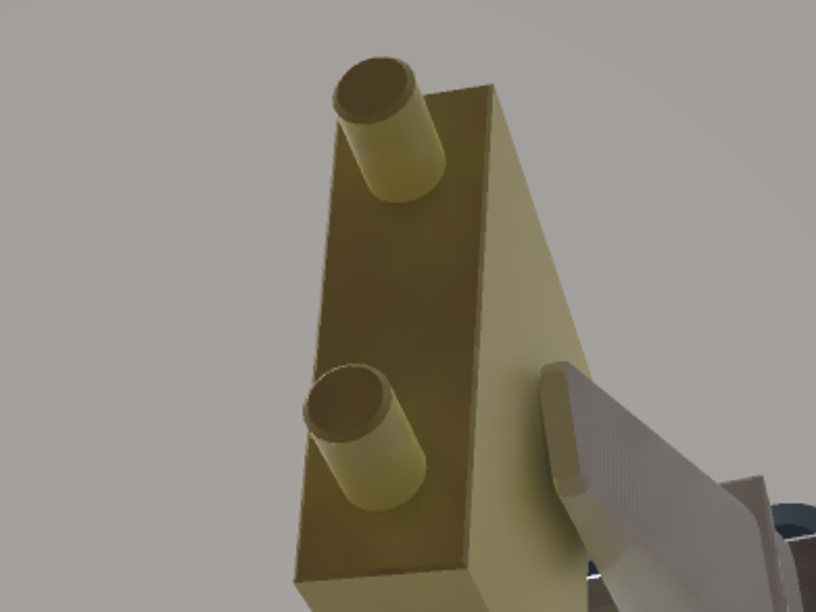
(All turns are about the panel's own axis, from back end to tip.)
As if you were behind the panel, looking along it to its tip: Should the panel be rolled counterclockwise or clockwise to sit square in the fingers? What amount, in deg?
7 deg clockwise
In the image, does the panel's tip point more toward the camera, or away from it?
Toward
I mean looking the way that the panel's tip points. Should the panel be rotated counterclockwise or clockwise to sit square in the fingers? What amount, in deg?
7 deg clockwise
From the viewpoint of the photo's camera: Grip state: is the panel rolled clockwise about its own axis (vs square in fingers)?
Yes
